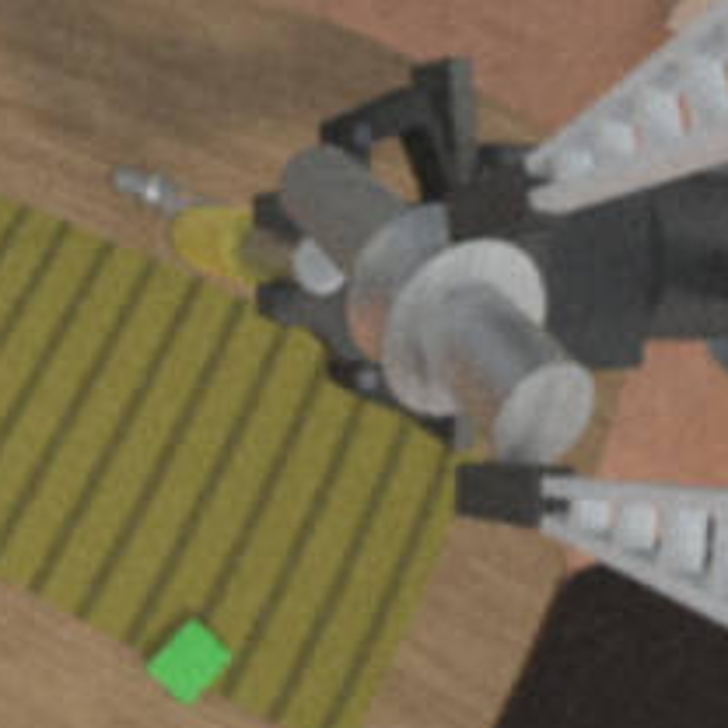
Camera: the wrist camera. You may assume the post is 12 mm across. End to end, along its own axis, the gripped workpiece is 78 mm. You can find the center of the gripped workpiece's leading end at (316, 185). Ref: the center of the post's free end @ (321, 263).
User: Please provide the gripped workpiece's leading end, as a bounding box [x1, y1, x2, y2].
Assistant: [277, 144, 354, 224]
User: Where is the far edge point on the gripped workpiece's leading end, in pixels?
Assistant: (353, 189)
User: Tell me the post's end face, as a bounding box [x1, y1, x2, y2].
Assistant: [294, 233, 348, 293]
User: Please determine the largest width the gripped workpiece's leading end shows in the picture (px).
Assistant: 84
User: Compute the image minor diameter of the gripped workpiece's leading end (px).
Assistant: 74
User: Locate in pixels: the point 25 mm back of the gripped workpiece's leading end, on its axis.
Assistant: (372, 237)
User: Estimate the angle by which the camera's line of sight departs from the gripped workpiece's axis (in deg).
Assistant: 31
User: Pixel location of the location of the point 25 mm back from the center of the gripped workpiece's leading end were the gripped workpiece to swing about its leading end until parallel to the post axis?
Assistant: (368, 185)
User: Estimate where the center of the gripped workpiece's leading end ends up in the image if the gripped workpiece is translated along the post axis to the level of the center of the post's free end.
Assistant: (307, 185)
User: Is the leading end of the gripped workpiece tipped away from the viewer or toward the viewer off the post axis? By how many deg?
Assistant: 5° toward
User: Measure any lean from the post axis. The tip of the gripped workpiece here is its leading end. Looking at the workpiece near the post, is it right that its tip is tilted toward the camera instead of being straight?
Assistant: Yes
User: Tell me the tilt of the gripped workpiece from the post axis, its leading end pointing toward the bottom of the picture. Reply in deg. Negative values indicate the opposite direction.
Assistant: -20
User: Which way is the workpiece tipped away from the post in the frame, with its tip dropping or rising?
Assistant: rising
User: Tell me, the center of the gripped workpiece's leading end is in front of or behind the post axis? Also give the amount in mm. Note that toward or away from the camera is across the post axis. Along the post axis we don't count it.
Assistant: 4.4 mm in front
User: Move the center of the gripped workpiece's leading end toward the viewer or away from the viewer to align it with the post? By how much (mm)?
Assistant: 4.4 mm away
